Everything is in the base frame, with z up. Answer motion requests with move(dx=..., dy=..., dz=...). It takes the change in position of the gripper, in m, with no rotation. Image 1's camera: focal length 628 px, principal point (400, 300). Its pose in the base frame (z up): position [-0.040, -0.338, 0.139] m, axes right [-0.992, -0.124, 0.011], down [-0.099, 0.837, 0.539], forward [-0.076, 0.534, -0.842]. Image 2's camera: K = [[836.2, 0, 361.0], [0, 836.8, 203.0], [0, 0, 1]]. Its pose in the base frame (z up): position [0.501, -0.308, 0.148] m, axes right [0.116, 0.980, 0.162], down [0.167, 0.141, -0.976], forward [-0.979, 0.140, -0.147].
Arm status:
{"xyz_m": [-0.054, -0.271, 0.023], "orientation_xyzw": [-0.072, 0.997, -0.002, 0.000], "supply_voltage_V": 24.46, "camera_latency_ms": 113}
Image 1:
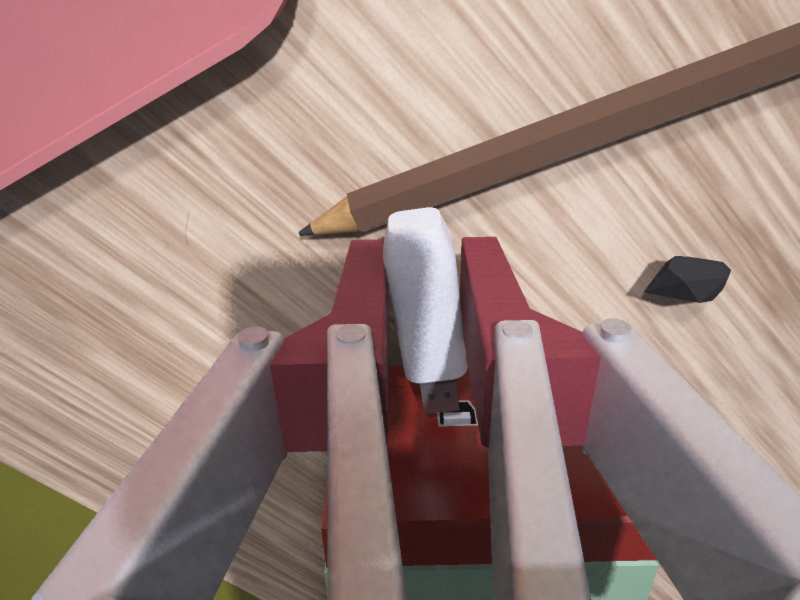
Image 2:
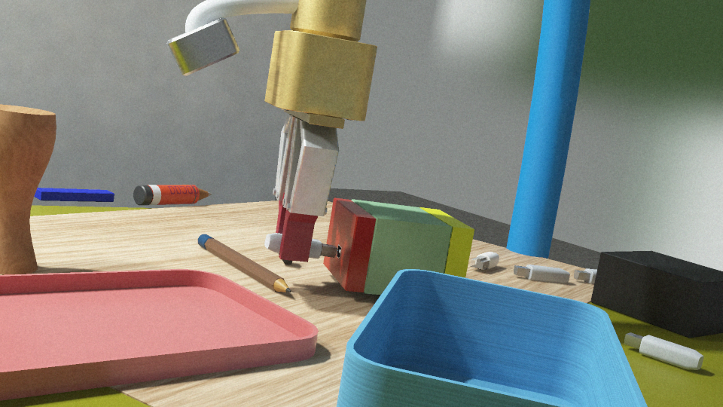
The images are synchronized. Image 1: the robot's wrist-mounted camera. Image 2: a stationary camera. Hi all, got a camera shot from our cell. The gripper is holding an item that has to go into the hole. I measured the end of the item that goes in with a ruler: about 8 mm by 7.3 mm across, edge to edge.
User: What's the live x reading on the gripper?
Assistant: -0.054
